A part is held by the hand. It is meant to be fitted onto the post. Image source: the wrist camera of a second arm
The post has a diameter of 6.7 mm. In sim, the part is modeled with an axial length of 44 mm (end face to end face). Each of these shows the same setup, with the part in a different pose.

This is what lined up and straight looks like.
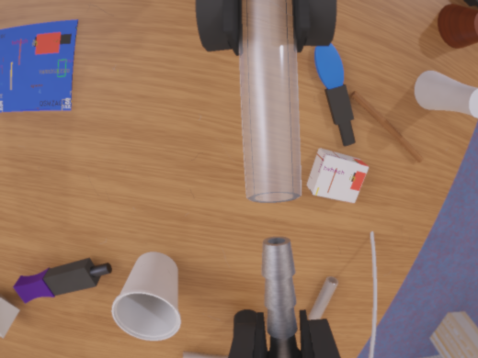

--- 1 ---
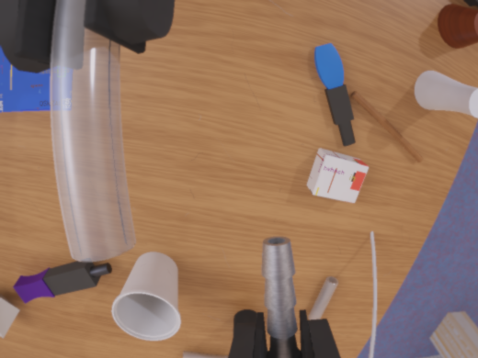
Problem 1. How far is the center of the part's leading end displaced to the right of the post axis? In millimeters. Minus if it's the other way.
-28
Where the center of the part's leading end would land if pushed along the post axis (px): [114, 289]

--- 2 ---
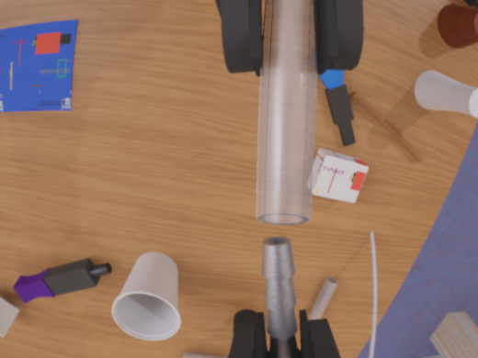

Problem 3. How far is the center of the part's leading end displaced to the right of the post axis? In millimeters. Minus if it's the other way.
1
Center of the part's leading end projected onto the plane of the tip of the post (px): [284, 240]

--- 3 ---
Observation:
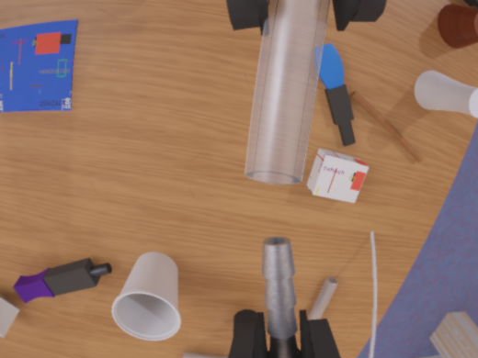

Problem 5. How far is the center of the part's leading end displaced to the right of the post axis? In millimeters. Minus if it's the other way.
0
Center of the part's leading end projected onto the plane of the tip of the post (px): [276, 243]

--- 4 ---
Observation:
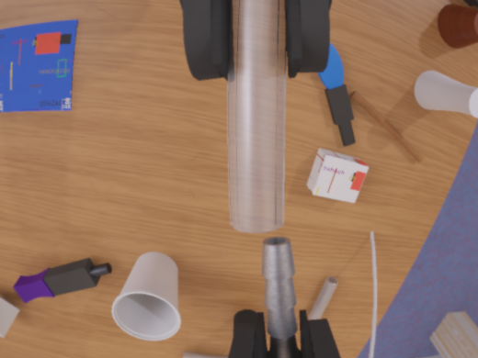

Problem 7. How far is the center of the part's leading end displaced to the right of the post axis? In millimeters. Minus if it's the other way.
-3
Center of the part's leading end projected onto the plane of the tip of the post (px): [258, 240]
